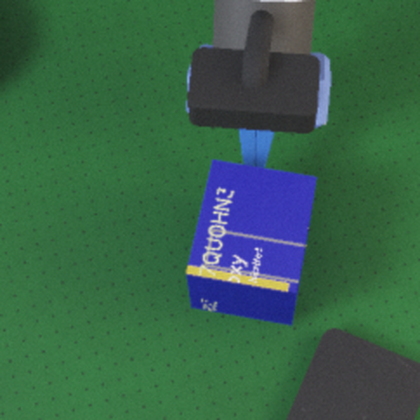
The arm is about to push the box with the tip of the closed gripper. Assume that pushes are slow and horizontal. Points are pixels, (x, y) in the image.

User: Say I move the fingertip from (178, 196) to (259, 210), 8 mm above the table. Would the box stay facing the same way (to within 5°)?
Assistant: No

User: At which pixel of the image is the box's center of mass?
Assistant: (252, 243)
